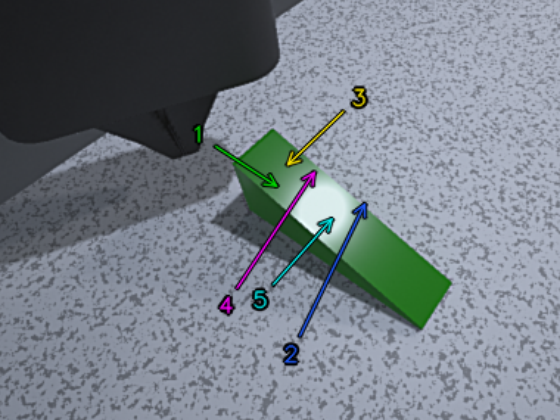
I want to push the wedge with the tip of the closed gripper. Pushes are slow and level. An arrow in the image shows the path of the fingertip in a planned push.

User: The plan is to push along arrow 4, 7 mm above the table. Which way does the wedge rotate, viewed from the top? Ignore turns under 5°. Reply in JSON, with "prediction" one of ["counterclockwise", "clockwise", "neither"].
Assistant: {"prediction": "clockwise"}
